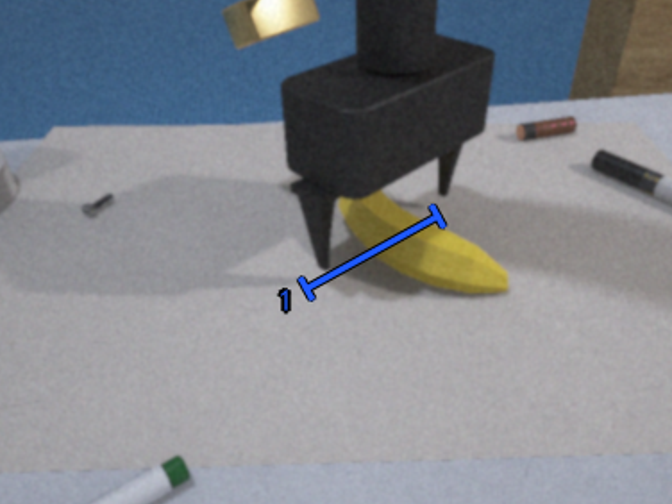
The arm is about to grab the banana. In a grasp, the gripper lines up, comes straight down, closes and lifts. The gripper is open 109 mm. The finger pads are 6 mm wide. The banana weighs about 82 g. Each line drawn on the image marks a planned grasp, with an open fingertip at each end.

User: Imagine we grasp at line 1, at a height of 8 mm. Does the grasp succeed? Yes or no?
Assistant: Yes
